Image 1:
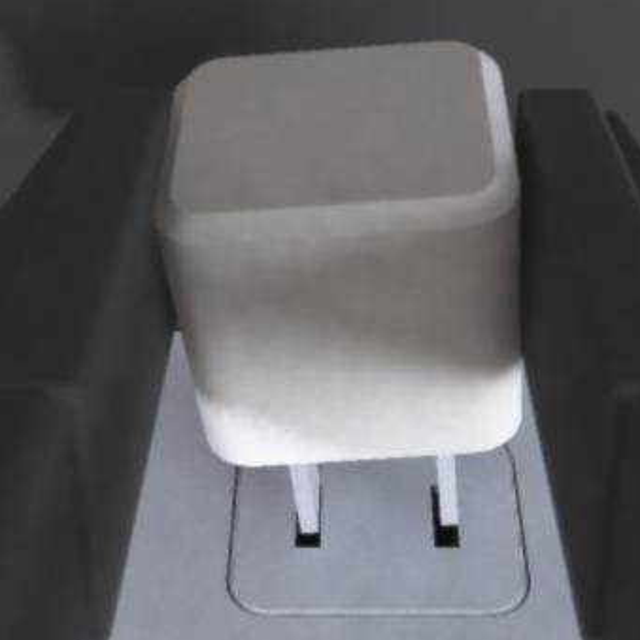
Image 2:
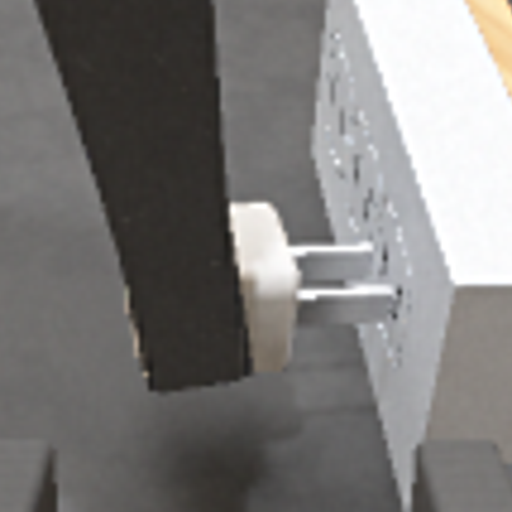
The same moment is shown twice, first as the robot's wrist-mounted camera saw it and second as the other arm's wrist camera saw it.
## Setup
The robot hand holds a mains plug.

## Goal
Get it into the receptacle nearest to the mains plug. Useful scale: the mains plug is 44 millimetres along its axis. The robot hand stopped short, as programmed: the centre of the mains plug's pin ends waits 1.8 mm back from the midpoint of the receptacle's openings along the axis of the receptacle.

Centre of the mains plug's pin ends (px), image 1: [379, 502]
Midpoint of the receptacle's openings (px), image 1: [376, 515]
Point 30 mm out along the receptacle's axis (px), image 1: [382, 274]
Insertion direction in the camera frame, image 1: [0.00, 0.80, 0.60]
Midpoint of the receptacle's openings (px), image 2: [390, 282]
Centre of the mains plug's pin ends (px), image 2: [380, 282]
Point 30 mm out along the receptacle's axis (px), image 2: [223, 285]
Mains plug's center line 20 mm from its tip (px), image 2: [271, 287]
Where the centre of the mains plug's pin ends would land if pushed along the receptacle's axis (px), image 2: [390, 282]
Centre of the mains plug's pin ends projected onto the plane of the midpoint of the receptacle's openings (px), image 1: [379, 514]
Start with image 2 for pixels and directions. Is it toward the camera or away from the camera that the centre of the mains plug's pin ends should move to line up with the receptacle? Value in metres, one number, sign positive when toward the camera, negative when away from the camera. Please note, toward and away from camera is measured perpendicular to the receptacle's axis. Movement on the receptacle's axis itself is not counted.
0.0003
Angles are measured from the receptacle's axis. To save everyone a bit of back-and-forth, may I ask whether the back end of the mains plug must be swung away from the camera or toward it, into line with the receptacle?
Away
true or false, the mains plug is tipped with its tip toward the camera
false
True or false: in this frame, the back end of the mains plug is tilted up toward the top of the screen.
False
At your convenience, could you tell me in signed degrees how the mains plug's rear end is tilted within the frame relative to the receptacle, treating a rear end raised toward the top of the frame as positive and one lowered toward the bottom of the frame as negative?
-2°
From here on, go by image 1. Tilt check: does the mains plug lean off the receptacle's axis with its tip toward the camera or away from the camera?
Away
